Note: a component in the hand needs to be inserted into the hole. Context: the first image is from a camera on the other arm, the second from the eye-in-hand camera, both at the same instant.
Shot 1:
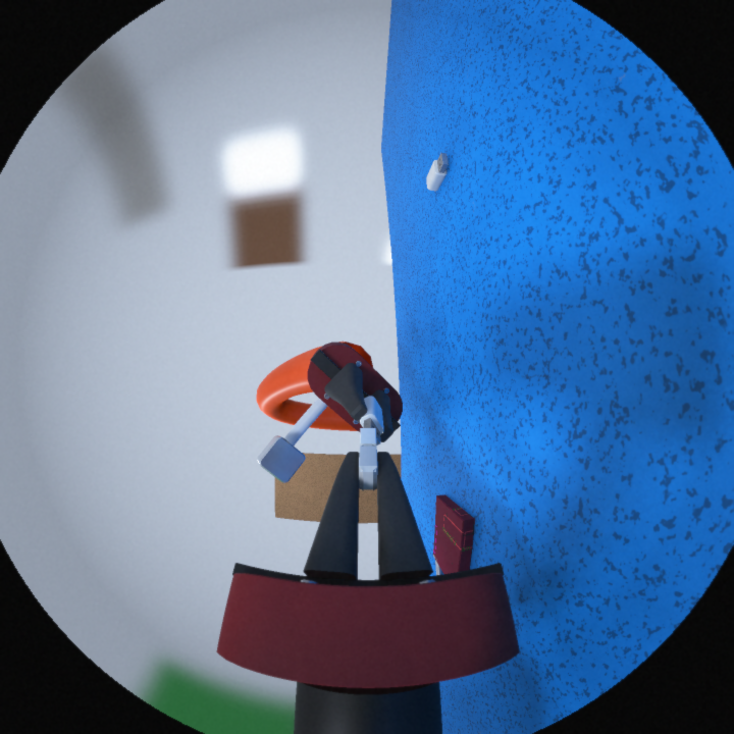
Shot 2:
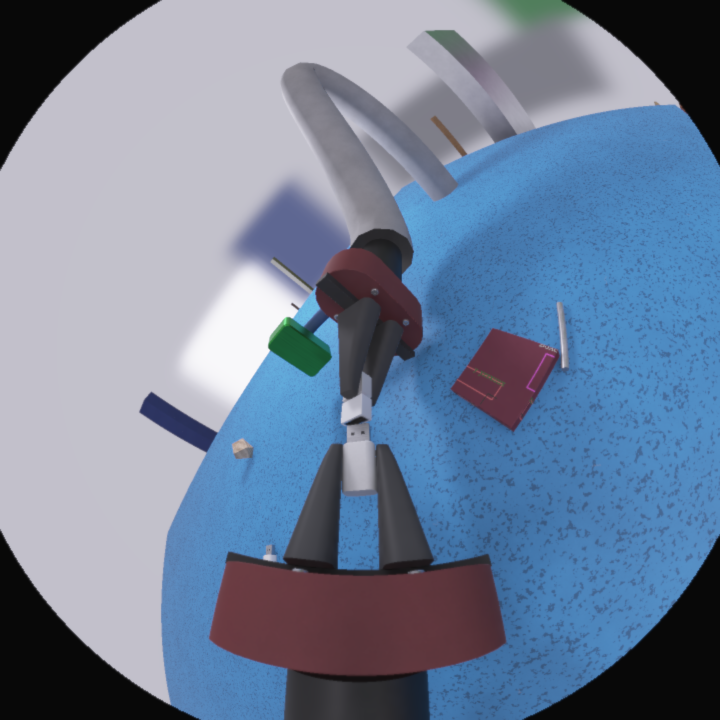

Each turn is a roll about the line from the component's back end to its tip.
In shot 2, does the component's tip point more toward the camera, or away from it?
Away

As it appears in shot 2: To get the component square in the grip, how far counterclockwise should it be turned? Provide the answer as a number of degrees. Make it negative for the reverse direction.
-14.4
